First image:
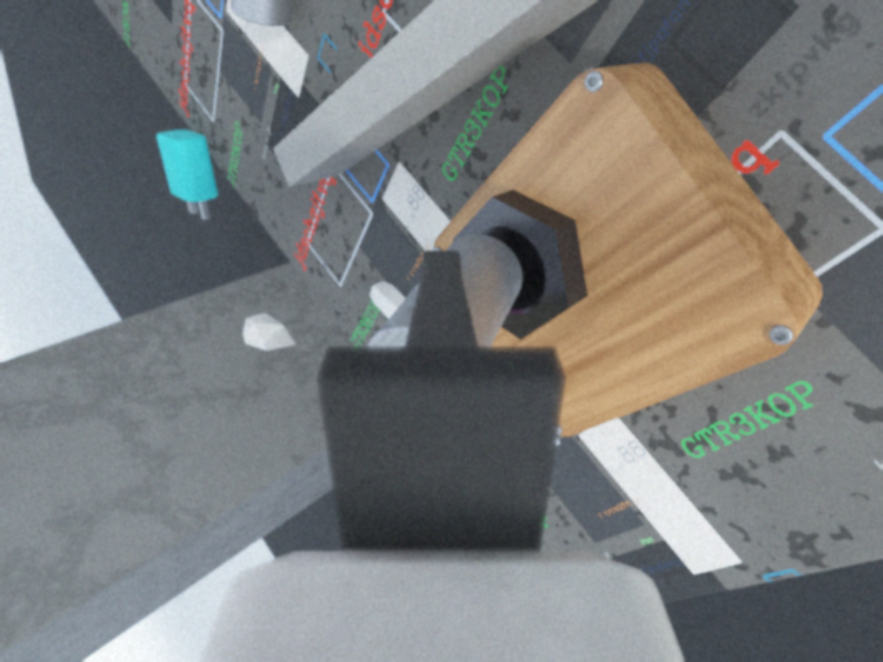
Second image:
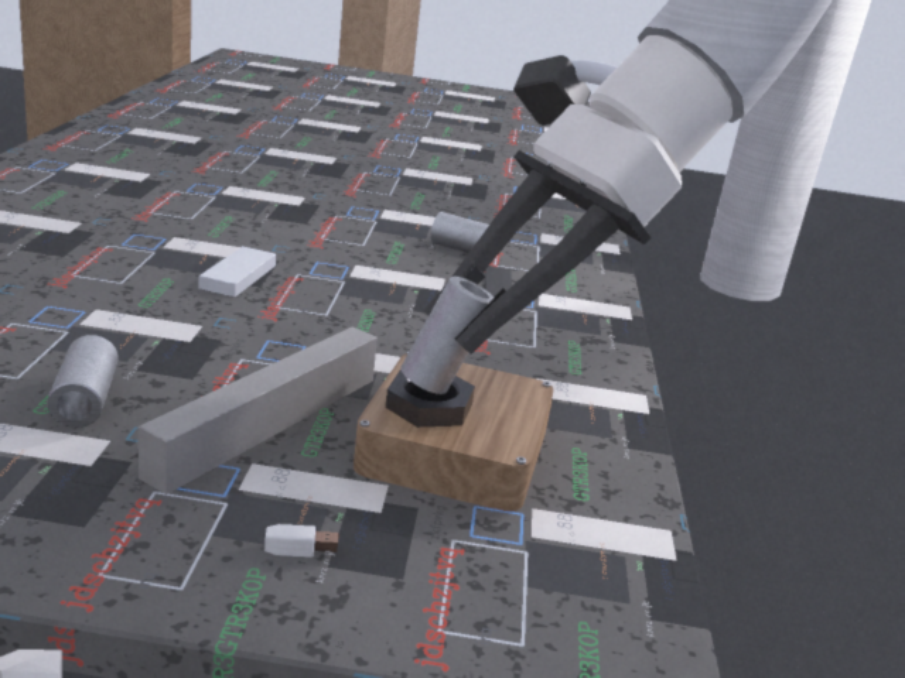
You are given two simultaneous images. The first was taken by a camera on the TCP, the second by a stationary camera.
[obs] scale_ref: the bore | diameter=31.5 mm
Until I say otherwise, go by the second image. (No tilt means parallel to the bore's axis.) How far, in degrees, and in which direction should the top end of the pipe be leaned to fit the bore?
21° to the left

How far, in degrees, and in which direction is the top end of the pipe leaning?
21° to the right

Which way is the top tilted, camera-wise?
Away from the camera.

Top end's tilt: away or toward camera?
away

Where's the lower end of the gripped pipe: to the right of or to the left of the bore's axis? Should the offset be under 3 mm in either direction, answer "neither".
left

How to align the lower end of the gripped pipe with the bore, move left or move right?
right

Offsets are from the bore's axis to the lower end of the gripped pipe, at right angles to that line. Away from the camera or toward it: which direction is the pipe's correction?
Away from the camera.
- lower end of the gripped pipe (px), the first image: (481, 273)
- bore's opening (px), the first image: (506, 271)
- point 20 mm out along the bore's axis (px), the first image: (472, 289)
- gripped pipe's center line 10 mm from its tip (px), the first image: (472, 286)
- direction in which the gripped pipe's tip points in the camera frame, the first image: [0.36, -0.54, 0.76]
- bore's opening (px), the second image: (431, 387)
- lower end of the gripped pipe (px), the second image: (423, 378)
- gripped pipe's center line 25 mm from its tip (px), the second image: (443, 343)
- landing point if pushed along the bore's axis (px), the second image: (422, 389)
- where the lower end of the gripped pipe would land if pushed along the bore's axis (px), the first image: (493, 267)

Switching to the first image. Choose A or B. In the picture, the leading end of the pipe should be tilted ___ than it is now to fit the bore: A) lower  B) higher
A

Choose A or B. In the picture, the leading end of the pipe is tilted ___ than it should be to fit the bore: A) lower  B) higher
B

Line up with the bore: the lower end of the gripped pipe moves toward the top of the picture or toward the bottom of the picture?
down
